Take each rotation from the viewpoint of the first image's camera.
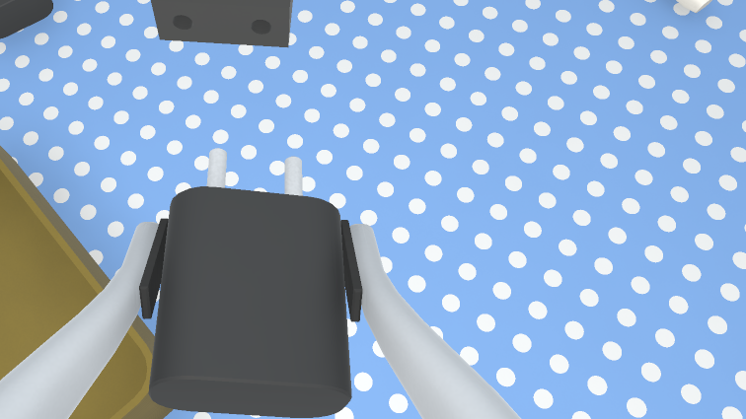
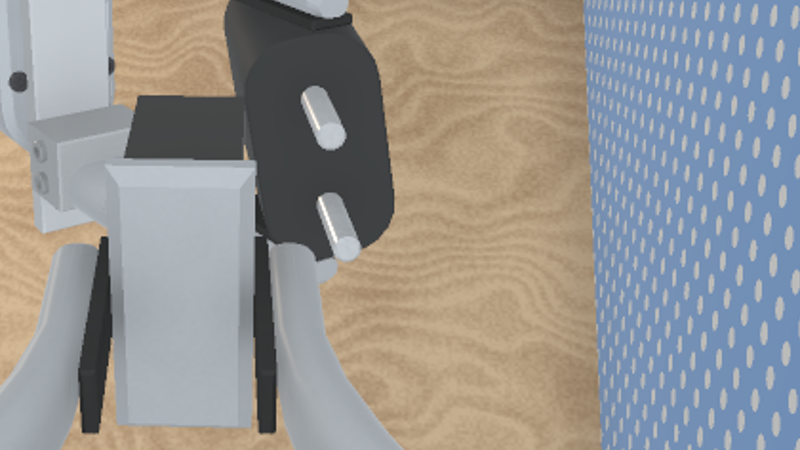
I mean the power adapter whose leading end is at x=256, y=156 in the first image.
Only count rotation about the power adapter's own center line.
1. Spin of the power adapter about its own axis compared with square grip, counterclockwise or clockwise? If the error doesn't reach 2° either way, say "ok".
Clockwise
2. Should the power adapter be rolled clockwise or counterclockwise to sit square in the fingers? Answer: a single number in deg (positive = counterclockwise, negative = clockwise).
9
